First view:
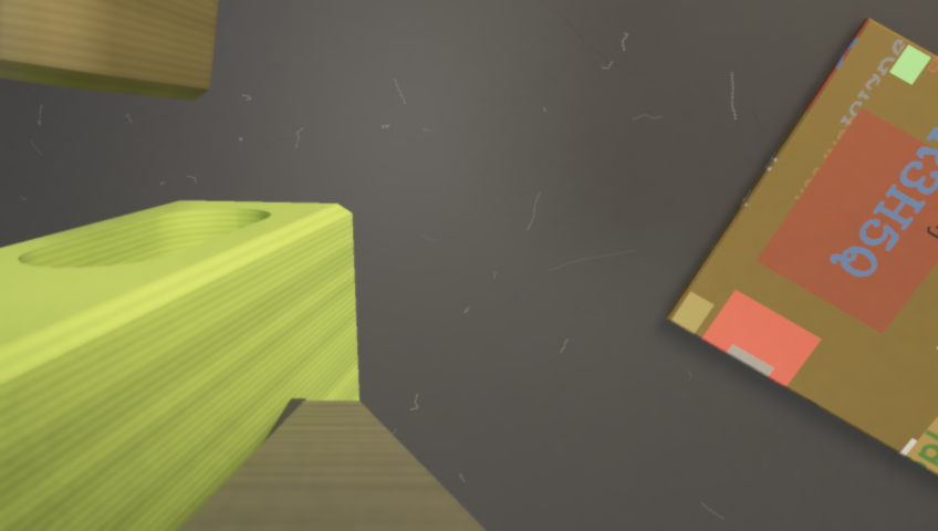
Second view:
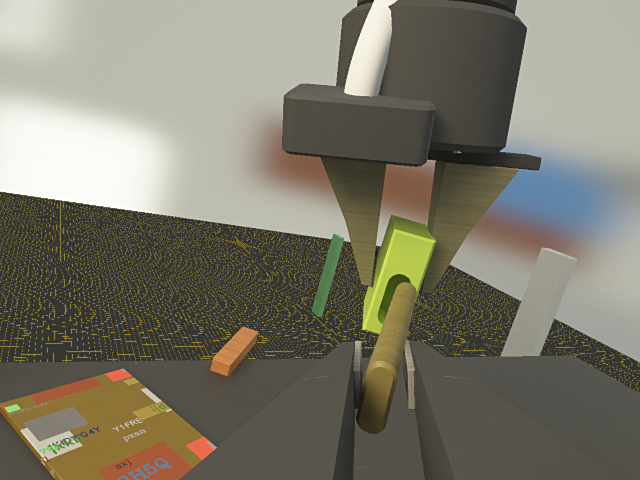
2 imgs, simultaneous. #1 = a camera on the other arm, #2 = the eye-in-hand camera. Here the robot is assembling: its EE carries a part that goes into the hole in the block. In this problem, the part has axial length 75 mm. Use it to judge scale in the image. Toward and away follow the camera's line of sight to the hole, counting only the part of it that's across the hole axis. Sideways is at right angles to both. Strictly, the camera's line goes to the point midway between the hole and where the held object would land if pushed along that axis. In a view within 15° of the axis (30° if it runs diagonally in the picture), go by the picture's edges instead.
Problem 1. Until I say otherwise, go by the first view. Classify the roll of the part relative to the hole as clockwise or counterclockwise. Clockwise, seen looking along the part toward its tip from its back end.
Counterclockwise
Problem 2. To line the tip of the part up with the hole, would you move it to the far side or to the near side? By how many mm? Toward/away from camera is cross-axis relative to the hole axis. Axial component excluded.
Far side, 0.1 mm
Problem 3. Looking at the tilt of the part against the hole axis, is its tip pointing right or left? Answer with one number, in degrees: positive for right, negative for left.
-9.3
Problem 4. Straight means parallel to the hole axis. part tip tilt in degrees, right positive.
-9.3
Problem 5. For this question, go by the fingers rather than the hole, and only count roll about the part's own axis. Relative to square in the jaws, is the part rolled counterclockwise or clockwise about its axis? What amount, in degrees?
Clockwise, 13.9°
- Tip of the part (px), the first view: (105, 89)
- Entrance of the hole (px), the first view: (163, 232)
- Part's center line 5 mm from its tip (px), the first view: (110, 24)
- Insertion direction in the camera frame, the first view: [0.01, 0.98, 0.22]
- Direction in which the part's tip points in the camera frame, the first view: [-0.15, 0.97, 0.17]
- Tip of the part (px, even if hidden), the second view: (402, 307)
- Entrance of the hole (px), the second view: (394, 300)
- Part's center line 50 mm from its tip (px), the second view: (387, 360)
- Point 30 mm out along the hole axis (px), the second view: (397, 325)
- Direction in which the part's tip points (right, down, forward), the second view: [0.27, -0.22, 0.94]
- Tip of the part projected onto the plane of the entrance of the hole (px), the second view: (400, 298)
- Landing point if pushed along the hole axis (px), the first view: (120, 235)
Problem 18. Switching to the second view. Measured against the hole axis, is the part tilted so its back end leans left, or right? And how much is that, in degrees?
Left, 9.4°
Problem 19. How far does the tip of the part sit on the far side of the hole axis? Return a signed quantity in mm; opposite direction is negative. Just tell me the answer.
-0.6
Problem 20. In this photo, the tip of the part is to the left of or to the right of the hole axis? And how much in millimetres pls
Right, 3.2 mm
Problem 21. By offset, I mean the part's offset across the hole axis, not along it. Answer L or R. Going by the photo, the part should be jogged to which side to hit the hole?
L
